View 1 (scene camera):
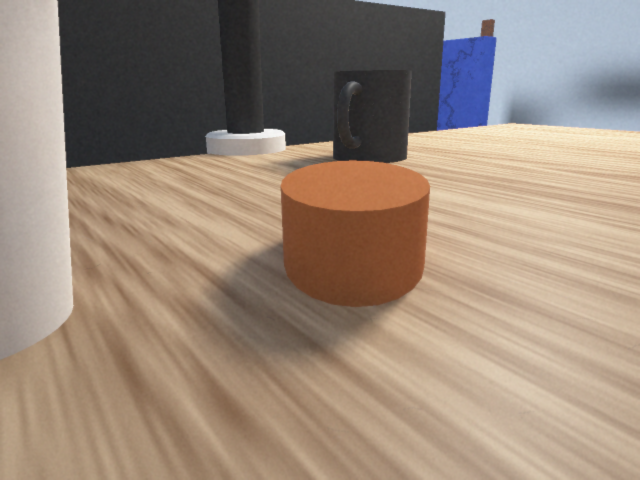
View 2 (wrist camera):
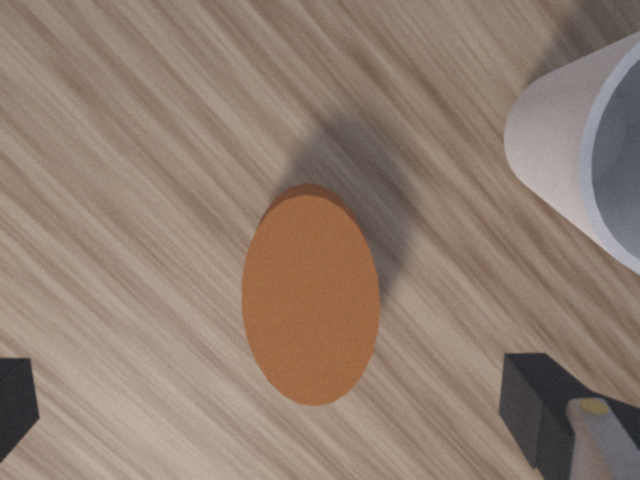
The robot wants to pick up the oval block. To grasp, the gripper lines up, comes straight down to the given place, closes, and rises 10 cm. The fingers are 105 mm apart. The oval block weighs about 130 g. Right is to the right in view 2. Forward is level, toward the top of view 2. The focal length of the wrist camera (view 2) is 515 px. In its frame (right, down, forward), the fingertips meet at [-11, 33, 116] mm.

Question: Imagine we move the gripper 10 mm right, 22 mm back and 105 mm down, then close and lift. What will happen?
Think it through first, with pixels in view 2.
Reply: Open fingertips: [192, 304] and [433, 302]
Their height above the table: 28 mm
Way in: clear.
The fingers overlap it by 5 mm from their tips.
Width at the pads: 58 mm
Once gripped, the pads press on it head-on.
Weight: about 130 g
Center of mass: [311, 292], 1 mm horizontally from the middle of where it's gripped
The pads can hold that.
Answer: It's held firmly, and lifts cleanly.
